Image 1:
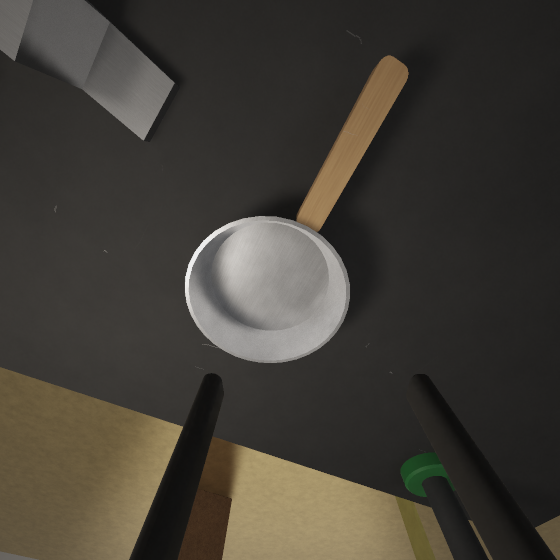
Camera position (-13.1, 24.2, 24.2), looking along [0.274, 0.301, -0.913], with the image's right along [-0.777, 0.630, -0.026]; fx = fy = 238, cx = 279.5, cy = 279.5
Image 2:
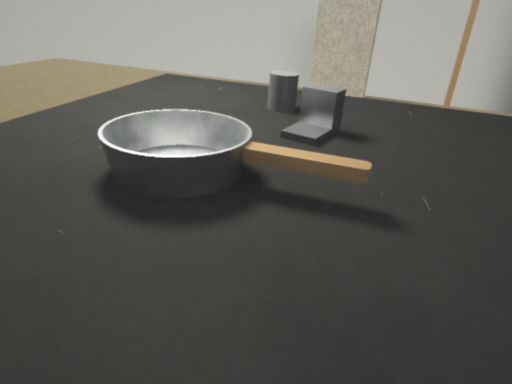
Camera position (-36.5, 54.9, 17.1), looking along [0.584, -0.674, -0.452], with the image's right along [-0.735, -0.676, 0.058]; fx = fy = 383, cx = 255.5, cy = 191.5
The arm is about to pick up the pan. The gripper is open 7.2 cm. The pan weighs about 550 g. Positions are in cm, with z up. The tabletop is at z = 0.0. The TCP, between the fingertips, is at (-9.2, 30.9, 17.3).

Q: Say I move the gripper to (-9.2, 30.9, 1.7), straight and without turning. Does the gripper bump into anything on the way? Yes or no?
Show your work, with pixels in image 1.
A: Path of the gripper's tip: (313, 384) to (297, 258)
Height above the table: 17.3 cm to 1.7 cm
After 12.9 cm, a finger hits the pan at (343, 273).
Answer: Yes
